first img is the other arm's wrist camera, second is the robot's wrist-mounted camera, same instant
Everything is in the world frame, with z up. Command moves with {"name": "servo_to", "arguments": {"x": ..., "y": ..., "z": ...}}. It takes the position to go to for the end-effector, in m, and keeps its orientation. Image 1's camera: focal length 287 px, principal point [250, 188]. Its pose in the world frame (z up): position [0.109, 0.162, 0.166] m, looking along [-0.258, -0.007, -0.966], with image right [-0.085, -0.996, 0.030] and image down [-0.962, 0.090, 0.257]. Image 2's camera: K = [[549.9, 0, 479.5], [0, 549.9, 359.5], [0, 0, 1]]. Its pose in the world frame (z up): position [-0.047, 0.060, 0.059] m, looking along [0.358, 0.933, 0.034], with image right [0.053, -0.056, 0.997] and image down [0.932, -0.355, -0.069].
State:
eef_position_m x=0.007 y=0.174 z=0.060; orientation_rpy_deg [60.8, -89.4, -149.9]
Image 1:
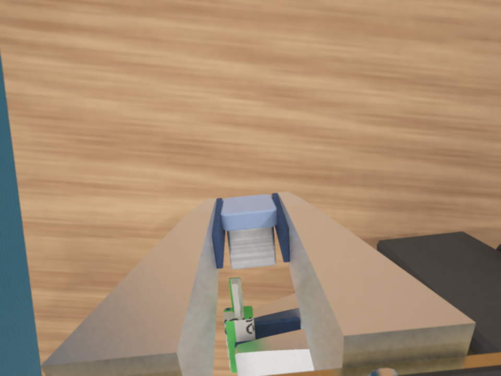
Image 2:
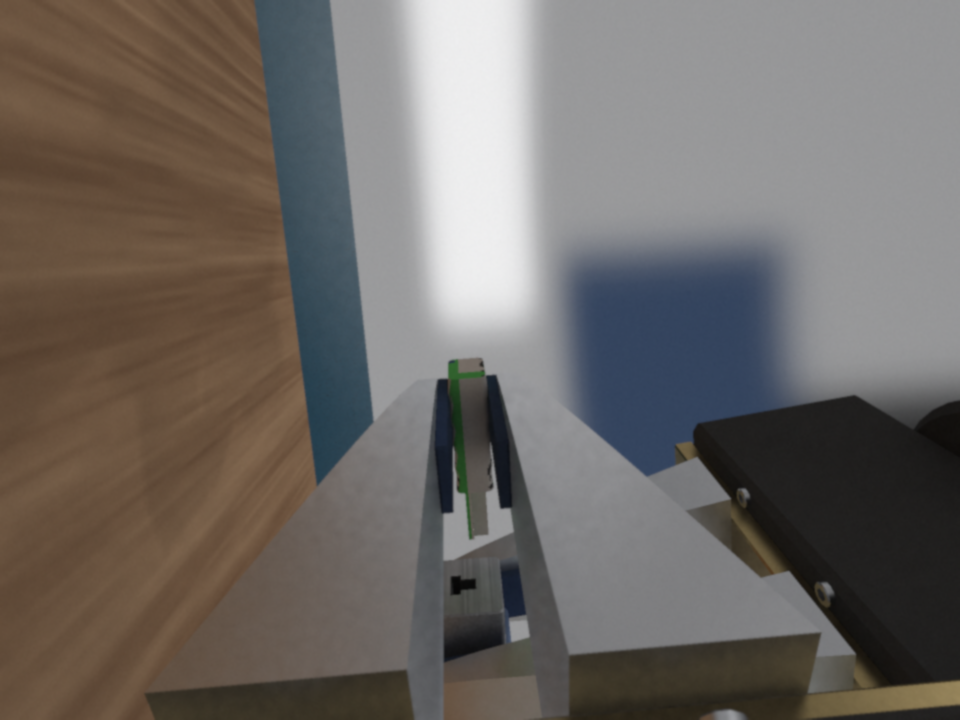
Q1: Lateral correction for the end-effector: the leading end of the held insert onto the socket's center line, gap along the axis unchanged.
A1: {"name": "servo_to", "arguments": {"x": 0.007, "y": 0.166, "z": 0.055}}
